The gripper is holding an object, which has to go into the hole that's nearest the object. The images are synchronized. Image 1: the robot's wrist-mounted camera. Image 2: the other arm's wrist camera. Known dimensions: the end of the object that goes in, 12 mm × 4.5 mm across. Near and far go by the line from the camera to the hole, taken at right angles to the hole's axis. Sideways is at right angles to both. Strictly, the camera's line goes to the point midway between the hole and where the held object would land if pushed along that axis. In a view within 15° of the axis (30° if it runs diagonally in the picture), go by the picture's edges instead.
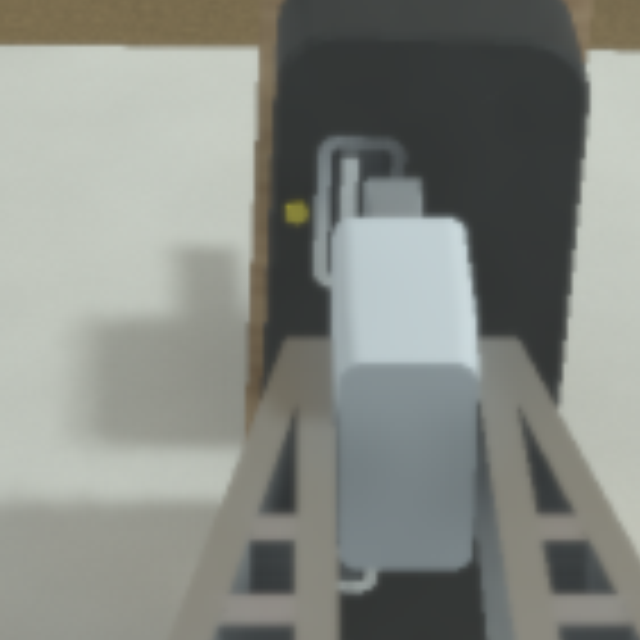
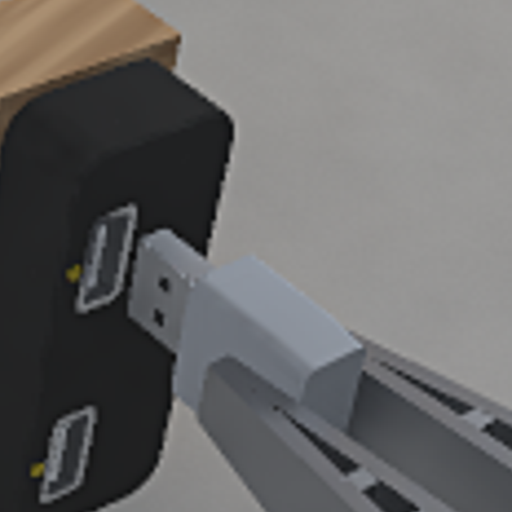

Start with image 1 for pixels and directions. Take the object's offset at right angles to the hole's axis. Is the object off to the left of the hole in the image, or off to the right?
It's off to the right.

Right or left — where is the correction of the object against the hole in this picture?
Left
